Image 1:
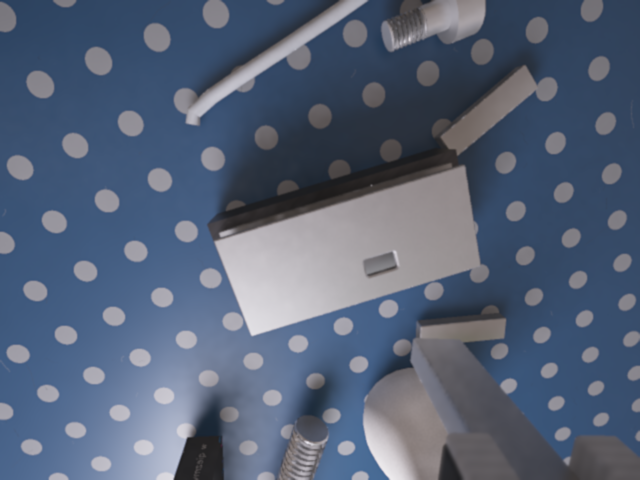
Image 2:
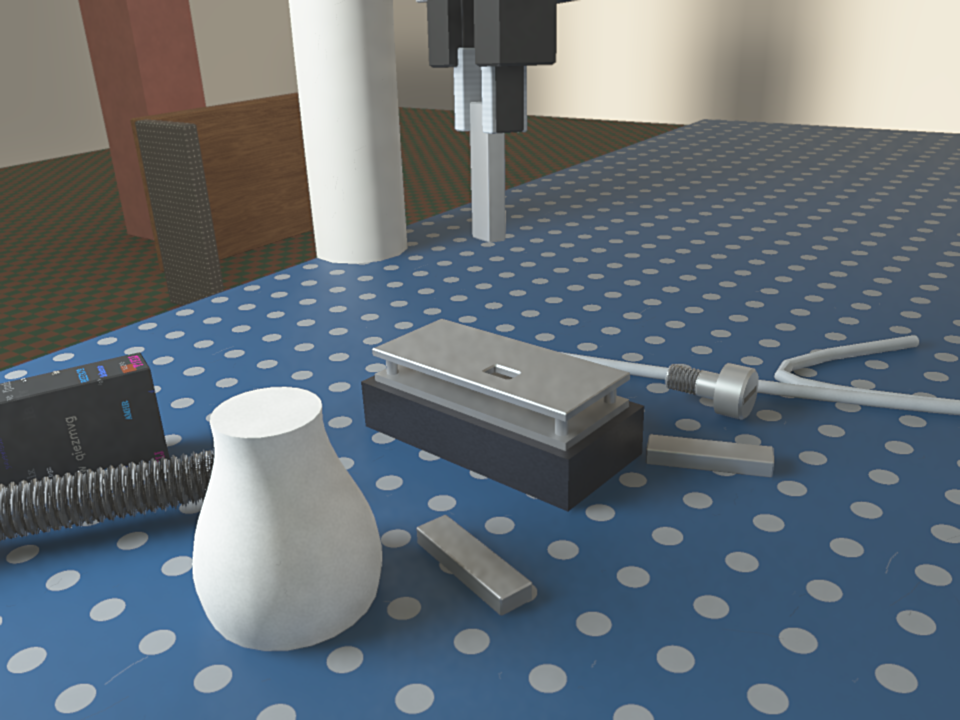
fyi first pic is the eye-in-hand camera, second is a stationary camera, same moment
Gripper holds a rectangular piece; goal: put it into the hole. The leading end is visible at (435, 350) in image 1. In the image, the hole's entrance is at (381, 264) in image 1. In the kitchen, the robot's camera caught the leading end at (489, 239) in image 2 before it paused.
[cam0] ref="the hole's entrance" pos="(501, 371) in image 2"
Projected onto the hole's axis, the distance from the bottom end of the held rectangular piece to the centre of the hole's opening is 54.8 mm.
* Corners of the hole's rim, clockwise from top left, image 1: (363, 260), (394, 251), (398, 268), (367, 277)
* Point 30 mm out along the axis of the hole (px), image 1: (404, 296)
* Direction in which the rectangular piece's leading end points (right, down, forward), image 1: [-0.03, -0.21, 0.98]
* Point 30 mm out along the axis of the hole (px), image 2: (499, 300)
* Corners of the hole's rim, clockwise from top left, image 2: (482, 371), (494, 364), (520, 372), (508, 379)
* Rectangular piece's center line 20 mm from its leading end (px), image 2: (488, 183)
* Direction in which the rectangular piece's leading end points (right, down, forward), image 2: [0.02, 0.95, 0.33]
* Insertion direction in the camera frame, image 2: [0.04, 0.91, 0.41]
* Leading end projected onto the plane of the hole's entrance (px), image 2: (493, 374)
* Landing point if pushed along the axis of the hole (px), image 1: (380, 273)
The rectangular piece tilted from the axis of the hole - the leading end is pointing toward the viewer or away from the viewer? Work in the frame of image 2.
Toward
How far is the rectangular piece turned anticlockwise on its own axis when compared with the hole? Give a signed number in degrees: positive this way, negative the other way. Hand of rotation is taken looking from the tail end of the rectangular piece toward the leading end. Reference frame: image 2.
-19
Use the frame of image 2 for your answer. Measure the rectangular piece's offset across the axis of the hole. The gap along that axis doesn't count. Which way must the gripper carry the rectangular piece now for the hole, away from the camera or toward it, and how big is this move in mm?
Away from the camera, 2.3 mm.
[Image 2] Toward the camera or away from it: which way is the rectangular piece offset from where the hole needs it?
Toward
